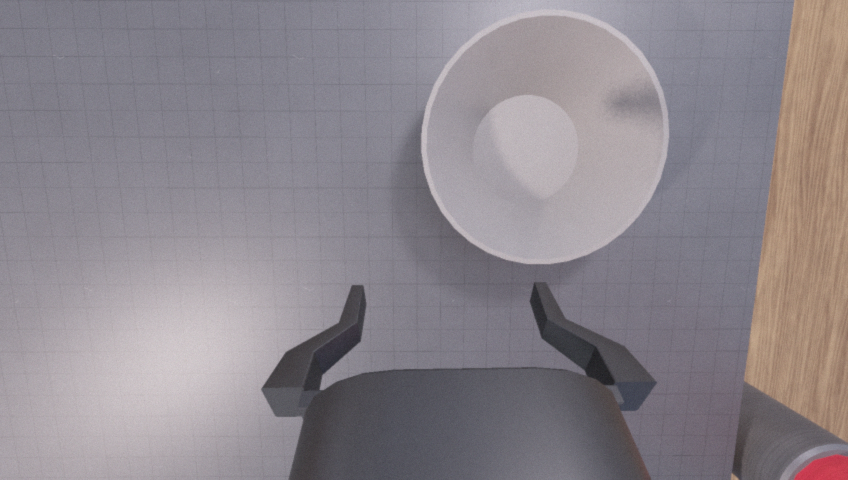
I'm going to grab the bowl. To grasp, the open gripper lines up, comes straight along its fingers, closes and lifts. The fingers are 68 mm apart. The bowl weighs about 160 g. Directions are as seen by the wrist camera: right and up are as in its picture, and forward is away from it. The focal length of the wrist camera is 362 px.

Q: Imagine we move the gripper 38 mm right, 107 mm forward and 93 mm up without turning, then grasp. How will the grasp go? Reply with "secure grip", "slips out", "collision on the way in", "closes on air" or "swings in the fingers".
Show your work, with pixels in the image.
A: Open fingertips: (444, 140) and (540, 138)
Their height above the table: 36 mm
Way in: a finger hits the bowl at (438, 153).
Answer: collision on the way in

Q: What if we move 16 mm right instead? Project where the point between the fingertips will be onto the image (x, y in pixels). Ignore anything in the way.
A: (487, 293)

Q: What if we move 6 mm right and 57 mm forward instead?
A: (452, 278)
